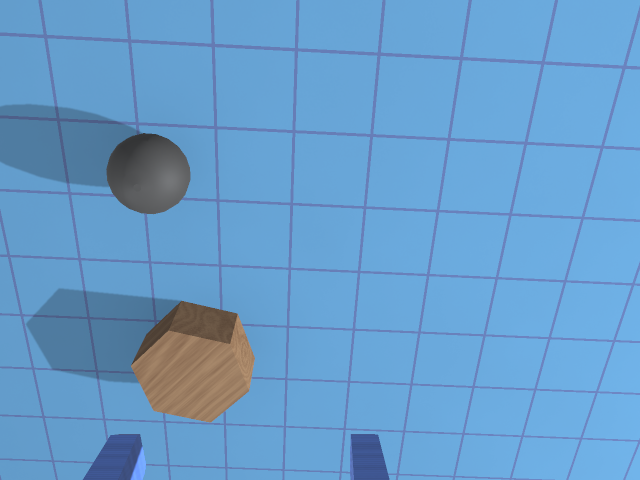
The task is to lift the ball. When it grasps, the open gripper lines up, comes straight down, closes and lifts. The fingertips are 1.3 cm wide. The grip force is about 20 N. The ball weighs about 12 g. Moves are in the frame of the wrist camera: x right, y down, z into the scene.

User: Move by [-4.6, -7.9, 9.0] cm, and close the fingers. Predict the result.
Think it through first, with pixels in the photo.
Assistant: Open fingertips: [102, 179] and [228, 178]
Their height above the table: 1.9 cm
Way in: clear.
The fingers overlap it by 1.4 cm from their tips.
Width at the pads: 3.3 cm
Once gripped, the pads press on it about 10° from head-on.
Weight: about 12 g
Center of mass: [149, 174], 0.1 cm horizontally from the middle of where it's gripped
The pads can hold that.
Answer: It's held firmly, and lifts cleanly.
